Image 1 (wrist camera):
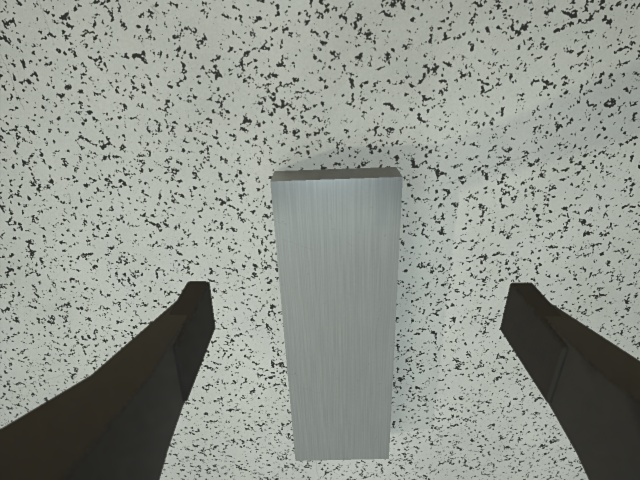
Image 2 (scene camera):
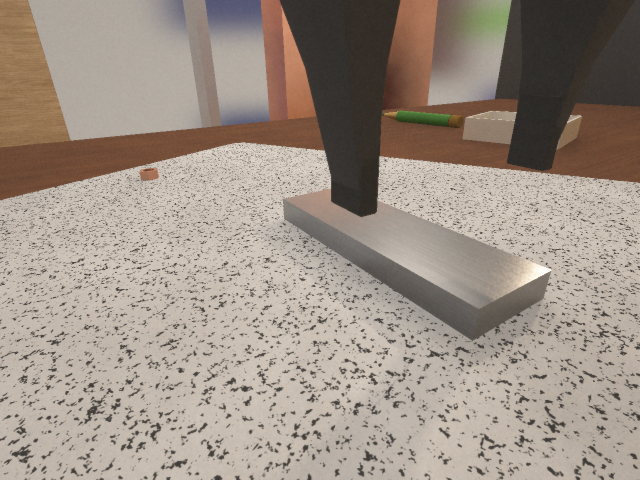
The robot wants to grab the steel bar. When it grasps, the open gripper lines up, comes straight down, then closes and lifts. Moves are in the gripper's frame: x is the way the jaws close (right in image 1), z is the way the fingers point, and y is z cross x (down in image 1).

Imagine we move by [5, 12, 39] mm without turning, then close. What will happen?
It's held firmly, and lifts cleanly.

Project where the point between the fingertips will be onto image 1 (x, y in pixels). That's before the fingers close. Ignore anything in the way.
[362, 274]
